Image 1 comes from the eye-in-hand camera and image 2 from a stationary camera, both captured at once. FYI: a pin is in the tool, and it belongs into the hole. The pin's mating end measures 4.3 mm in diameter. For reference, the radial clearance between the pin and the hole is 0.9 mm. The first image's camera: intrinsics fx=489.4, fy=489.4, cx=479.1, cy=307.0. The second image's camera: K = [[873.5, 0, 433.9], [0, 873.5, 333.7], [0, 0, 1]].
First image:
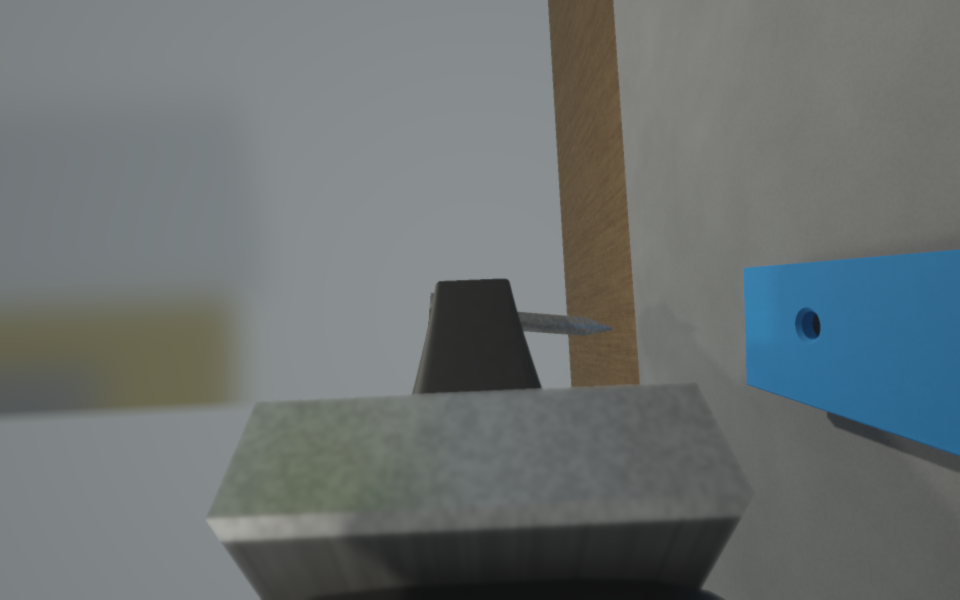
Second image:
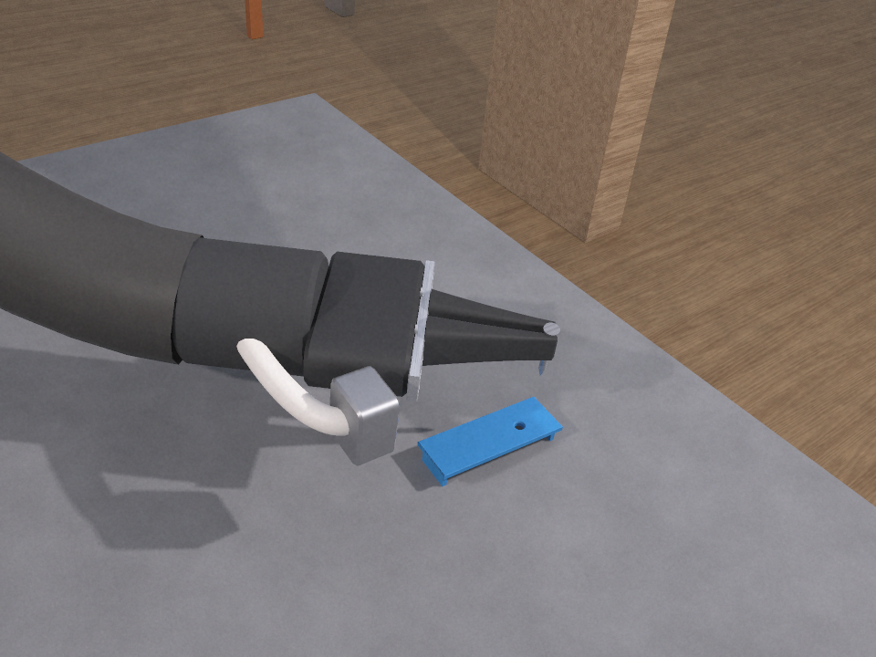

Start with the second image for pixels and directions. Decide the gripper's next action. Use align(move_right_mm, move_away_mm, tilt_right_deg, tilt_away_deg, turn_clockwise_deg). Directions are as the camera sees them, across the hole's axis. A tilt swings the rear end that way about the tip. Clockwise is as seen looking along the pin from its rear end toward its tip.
align(-6.4, -5.3, -2, 9, 0)
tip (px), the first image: (612, 328)
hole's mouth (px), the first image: (807, 325)
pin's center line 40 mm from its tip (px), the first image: (436, 314)
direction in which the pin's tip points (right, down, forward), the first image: [0.99, 0.08, 0.11]
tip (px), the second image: (540, 375)
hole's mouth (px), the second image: (519, 425)
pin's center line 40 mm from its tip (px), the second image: (551, 330)
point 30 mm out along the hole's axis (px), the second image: (526, 390)
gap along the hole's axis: 39.3 mm
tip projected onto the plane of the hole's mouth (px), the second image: (530, 421)
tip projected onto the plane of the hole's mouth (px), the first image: (782, 320)
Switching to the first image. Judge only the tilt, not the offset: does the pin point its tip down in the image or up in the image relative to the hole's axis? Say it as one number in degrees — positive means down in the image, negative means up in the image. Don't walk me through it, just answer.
7
